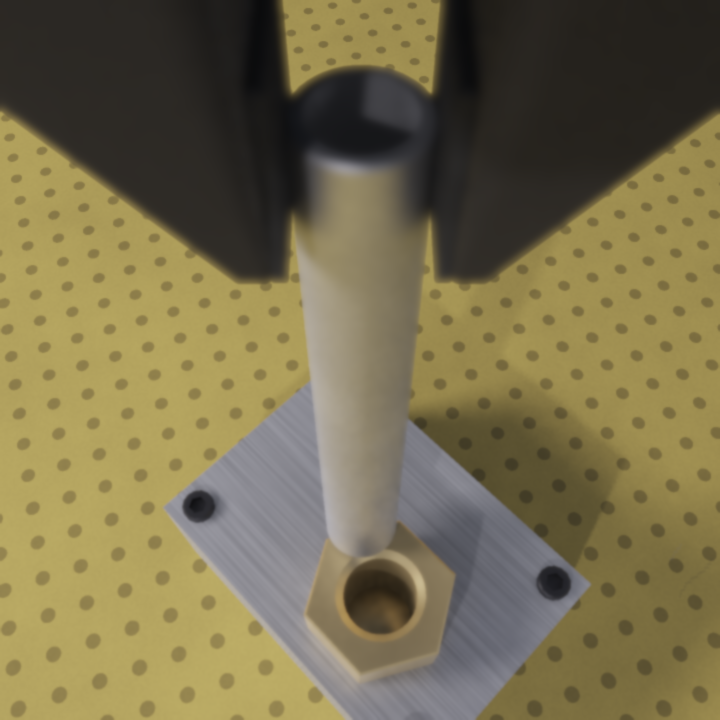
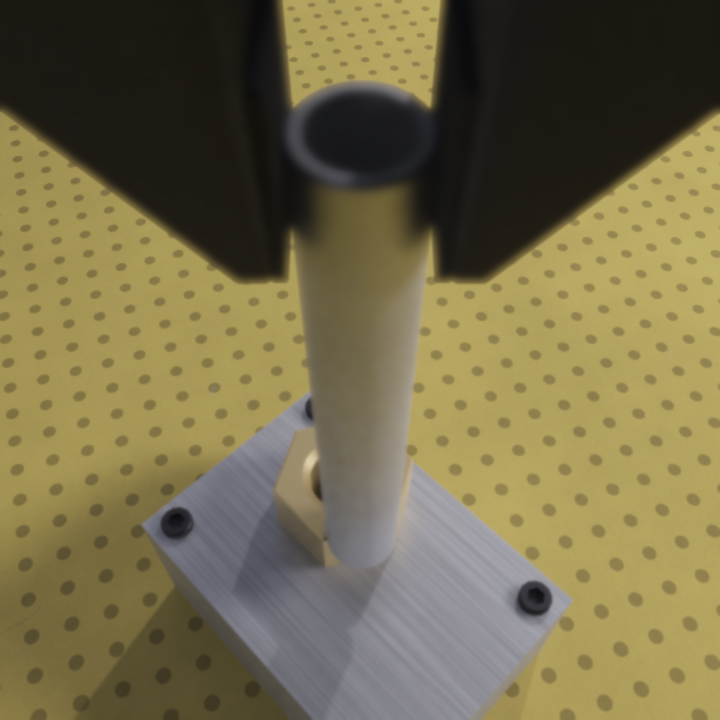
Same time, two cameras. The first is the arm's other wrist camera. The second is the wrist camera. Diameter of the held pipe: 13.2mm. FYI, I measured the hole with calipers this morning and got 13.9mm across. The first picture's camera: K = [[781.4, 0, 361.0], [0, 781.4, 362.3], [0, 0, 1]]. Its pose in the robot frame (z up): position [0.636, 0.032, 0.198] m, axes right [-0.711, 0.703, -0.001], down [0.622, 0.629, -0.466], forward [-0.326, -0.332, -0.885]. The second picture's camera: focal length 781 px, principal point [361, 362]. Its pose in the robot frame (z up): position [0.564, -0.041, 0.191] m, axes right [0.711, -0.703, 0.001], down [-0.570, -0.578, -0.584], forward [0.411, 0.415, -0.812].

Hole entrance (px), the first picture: [380, 594]
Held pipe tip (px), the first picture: [361, 523]
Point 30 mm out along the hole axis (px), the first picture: [384, 553]
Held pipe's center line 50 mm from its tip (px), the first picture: [361, 395]
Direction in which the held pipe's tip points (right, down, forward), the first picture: [0.00, 0.53, 0.85]
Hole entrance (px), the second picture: [344, 474]
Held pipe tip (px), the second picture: [361, 534]
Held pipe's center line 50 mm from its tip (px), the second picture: [361, 409]
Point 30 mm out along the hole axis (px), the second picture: [341, 391]
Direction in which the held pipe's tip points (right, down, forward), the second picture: [0.00, 0.53, 0.85]
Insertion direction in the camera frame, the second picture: [0.00, 0.58, 0.81]
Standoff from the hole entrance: 0.6 mm
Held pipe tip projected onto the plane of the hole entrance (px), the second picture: [361, 535]
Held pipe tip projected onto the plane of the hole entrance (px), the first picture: [361, 524]
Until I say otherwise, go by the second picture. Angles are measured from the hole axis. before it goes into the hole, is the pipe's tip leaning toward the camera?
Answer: no
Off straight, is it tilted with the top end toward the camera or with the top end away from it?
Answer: Top toward
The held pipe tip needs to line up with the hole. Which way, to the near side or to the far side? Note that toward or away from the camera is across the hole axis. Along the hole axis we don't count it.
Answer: Far side
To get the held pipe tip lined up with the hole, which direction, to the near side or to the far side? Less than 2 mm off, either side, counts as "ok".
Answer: Far side
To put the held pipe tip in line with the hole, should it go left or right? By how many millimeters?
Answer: Left, 3.2 mm
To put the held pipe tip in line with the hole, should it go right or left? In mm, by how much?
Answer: Left, 3.2 mm
